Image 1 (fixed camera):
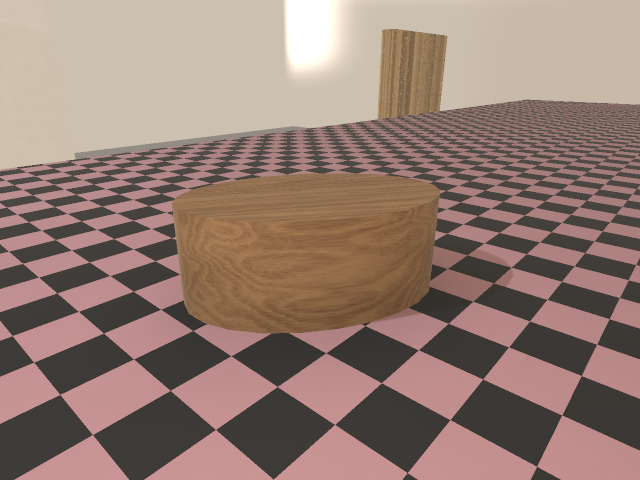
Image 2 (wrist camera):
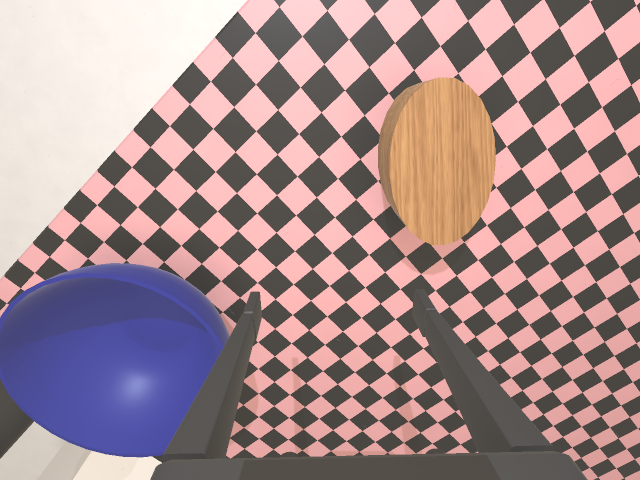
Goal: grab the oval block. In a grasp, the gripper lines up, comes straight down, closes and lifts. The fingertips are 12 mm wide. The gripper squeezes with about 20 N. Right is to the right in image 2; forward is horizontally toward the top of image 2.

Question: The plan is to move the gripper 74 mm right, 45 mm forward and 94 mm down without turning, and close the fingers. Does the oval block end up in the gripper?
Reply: Yes
